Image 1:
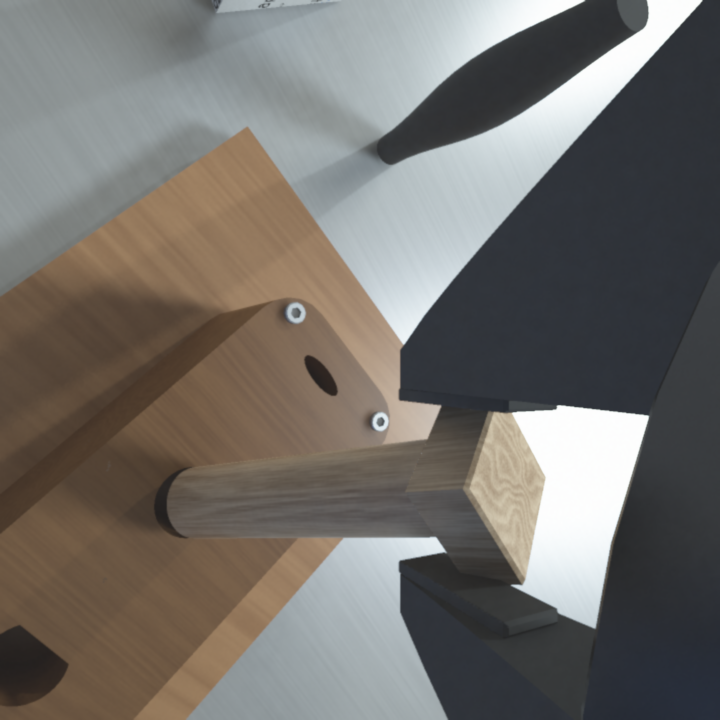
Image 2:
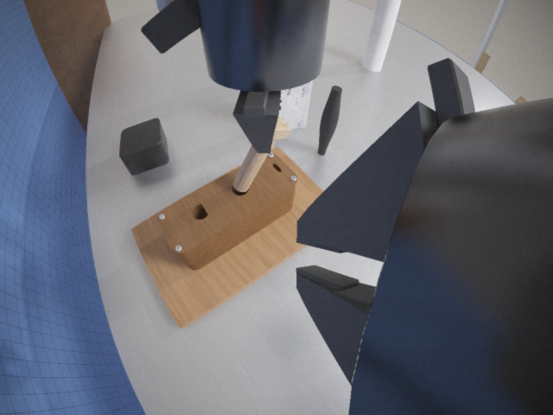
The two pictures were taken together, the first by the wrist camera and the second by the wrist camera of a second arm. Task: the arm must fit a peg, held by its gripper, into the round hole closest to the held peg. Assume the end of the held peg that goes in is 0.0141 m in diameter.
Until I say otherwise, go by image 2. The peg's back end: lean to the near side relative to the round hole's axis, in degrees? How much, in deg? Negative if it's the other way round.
-5
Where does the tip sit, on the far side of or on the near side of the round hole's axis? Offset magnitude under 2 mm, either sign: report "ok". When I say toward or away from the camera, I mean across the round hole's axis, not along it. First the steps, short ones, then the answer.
Image 2: tip at [240, 185], round hole at [240, 188]
Image 1: tip at [197, 502], round hole at [191, 502]
Let g be the gap along the axis, d the offset away from image 2's camera, and s the offset to the right in image 2
s ≈ 0.6 mm
In image 2 it looks 2.3 mm out along the axis: 0.58 g + 0.81 d = 2.3
In image 1 it looks 0.8 mm out along the axis: 0.32 g - 0.84 d + 0.45 s = 0.8
Solving: g = 3.2 mm, d = 0.6 mm
Answer: ok
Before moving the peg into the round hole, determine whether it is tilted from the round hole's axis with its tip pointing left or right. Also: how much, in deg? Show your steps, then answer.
Tip at [240, 185]
30 mm back along its center line: [253, 160]
If it were straight, that would be at [237, 162]
The difference has a component of 16.8 px right
At about 1.3 px/mm, that's 16.8 / 1.3 = 12.9 mm
Its back end leans asin(12.9 / 30) = 25° that way, so its tip points left
Answer: left, 25°
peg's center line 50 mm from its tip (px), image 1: [398, 489]
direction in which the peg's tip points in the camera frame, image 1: [-0.78, 0.19, 0.59]
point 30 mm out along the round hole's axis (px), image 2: [237, 165]
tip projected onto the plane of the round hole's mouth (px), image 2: [240, 187]
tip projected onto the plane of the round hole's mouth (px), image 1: [193, 498]
